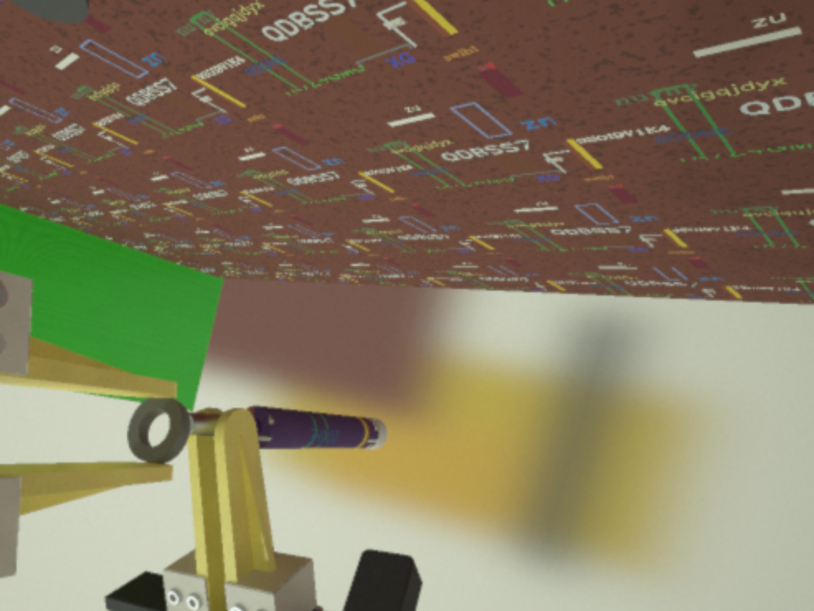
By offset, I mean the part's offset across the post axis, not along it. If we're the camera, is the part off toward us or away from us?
toward us
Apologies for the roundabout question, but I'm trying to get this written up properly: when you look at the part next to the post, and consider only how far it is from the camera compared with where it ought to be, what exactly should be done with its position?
Move it farther from the camera
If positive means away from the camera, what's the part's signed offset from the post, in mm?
-3 mm
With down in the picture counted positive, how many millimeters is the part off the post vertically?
3 mm
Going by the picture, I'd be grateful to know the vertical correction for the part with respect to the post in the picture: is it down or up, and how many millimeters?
Up, 3 mm
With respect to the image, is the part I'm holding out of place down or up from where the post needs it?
down
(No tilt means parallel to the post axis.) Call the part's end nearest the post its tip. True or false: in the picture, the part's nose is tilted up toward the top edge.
False
